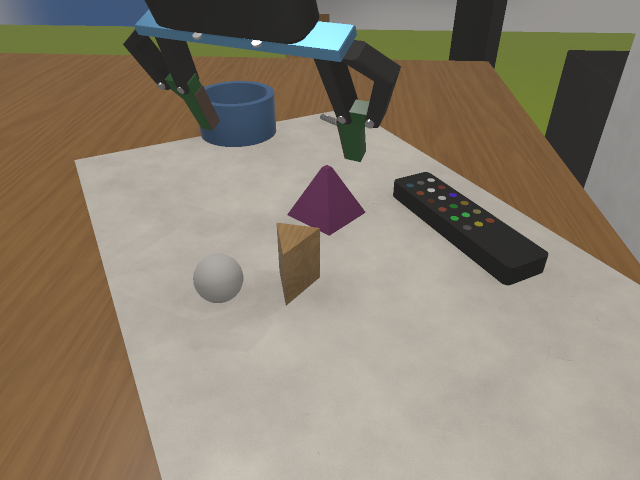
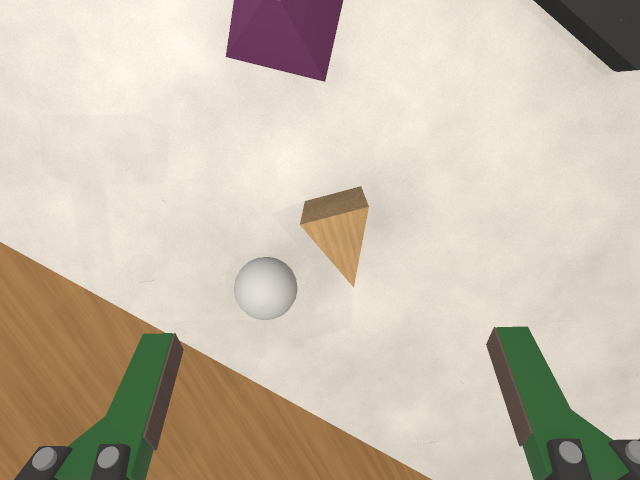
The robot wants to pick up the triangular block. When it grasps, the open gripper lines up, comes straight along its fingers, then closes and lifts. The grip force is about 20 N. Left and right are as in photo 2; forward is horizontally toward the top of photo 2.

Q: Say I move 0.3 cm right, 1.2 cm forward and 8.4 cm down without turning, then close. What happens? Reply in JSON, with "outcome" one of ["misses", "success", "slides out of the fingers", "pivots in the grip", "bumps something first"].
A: {"outcome": "success"}

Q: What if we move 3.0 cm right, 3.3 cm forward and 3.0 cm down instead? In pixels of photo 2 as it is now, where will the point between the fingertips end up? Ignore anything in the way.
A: (420, 206)

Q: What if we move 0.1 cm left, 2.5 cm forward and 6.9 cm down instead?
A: (328, 201)

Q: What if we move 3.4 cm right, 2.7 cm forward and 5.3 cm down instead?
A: (417, 205)

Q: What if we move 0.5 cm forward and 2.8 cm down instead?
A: (332, 281)

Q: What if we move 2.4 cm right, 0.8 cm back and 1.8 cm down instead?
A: (401, 330)

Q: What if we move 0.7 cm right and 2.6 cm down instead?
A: (351, 298)

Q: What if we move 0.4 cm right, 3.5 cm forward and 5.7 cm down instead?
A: (342, 184)

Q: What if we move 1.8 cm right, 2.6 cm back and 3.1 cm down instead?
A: (377, 354)
